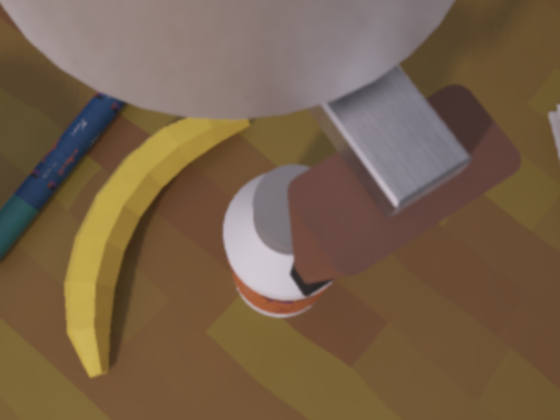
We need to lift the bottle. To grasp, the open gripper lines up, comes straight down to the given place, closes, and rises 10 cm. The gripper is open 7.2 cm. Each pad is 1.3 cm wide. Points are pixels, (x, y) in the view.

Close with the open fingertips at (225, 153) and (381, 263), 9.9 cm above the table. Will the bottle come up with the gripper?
Yes
